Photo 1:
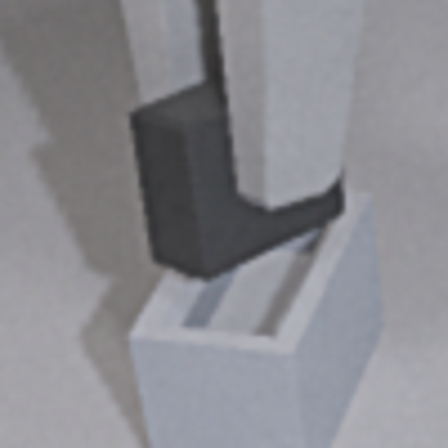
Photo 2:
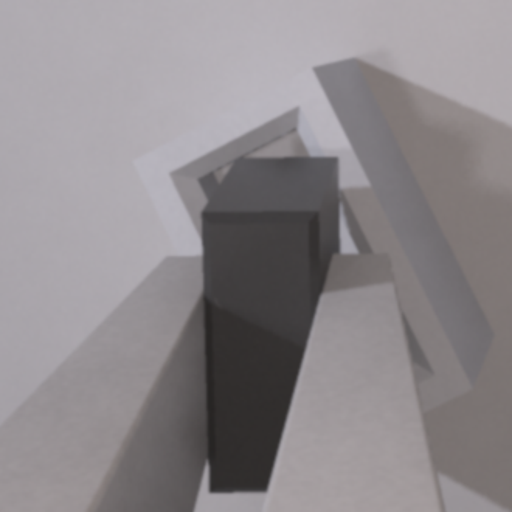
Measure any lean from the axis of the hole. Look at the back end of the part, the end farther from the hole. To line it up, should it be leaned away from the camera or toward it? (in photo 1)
Toward it
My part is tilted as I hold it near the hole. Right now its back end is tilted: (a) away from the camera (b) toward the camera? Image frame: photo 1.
a
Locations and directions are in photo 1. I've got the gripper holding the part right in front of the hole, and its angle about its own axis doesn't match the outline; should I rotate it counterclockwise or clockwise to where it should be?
Rotate it 27° counterclockwise.
